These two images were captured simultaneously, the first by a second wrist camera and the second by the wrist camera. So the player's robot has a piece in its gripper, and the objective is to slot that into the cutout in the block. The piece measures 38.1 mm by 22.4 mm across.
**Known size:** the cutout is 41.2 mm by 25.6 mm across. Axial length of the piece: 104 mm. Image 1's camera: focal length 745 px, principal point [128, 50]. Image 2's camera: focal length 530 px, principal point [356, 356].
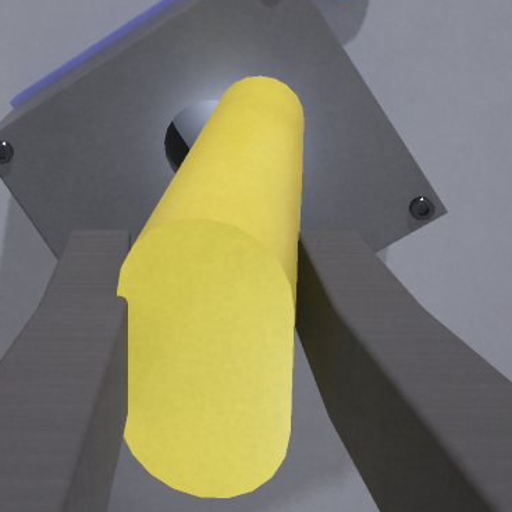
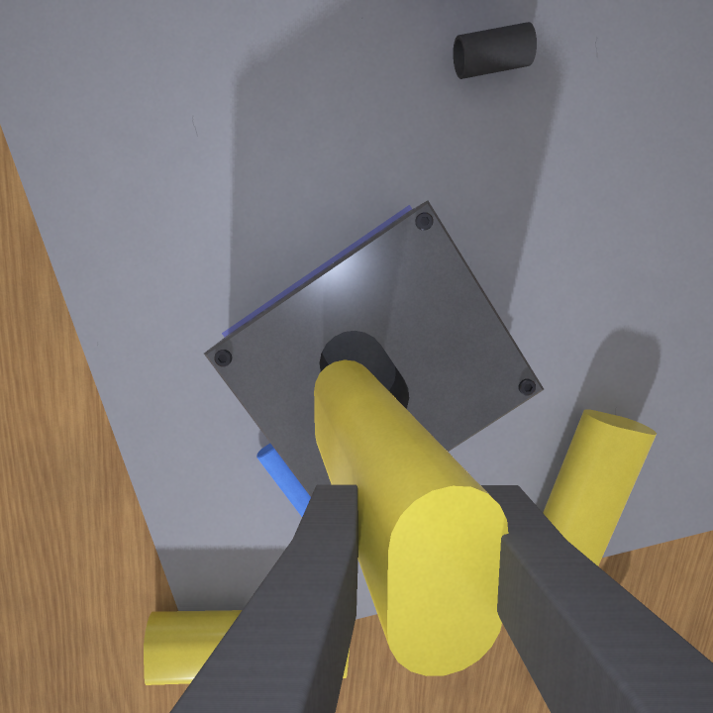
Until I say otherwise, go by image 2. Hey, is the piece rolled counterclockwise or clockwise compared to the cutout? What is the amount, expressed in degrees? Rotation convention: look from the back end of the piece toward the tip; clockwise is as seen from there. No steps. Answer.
34 deg clockwise
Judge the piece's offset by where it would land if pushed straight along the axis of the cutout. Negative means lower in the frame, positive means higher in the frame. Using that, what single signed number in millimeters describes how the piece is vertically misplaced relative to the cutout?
-9.0 mm
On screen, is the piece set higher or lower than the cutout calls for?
lower
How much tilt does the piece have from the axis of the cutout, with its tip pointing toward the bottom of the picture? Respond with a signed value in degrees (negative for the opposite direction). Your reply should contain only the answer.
-1
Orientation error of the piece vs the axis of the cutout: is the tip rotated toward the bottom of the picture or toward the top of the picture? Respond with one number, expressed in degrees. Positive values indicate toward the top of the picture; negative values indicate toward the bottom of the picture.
1
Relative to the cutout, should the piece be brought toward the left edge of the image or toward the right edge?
It should be brought toward the right edge.
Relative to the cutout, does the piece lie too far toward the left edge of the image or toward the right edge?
It lies too far toward the left edge.
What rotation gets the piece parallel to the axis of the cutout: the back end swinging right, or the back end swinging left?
Left
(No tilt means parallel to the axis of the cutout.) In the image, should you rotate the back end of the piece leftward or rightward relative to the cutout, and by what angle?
Leftward, 9°
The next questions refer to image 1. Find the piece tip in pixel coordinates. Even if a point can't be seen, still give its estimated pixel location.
[258, 147]
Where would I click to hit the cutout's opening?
[226, 168]
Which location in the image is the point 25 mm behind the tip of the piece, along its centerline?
[251, 176]
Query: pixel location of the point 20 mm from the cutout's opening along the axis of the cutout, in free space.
[229, 194]
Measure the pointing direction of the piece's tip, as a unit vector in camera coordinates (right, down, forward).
[0.24, -0.14, 0.96]
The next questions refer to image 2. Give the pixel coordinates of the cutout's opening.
[364, 380]
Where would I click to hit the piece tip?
[344, 410]
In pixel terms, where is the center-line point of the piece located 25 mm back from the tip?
[358, 434]
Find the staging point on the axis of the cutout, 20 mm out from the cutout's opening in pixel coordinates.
[368, 394]
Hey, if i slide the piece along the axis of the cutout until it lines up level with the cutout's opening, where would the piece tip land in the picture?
[344, 403]
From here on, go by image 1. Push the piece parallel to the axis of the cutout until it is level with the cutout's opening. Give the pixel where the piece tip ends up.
[256, 137]
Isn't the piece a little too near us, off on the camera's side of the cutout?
Yes
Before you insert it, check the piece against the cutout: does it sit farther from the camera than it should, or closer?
Closer
